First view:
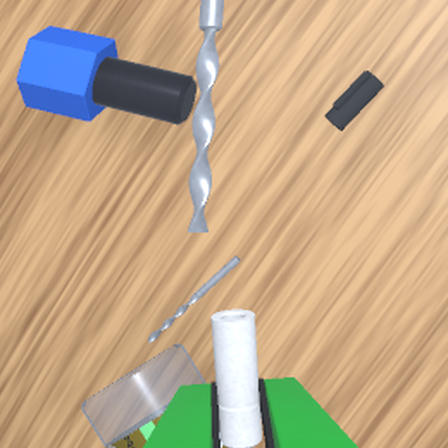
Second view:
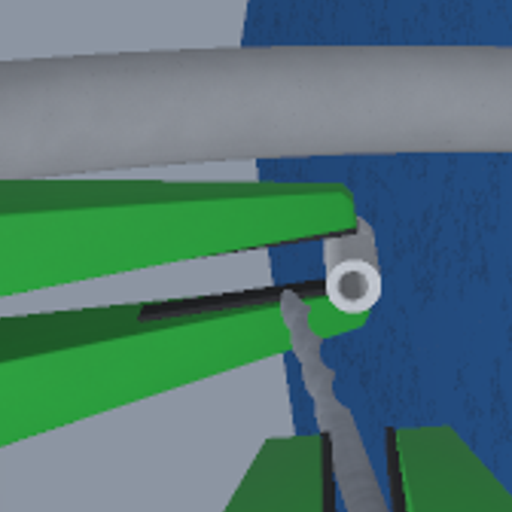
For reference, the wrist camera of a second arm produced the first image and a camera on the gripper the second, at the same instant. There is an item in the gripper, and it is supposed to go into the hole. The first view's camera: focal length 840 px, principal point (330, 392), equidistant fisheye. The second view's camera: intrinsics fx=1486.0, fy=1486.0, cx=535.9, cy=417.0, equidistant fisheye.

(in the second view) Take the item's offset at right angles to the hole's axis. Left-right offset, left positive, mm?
8.1 mm
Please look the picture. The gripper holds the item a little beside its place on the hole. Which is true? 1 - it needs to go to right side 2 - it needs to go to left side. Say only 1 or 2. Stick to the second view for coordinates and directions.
1
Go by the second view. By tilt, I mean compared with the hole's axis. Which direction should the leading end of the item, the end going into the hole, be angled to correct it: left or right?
right
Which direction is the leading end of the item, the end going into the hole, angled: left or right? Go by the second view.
left
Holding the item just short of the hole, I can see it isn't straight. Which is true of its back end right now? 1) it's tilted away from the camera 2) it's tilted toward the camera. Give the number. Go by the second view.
1
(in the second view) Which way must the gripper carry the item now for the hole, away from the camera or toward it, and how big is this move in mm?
Away from the camera, 3.8 mm.
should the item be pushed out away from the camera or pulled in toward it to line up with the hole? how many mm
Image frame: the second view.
pushed out away from the camera, 3.8 mm
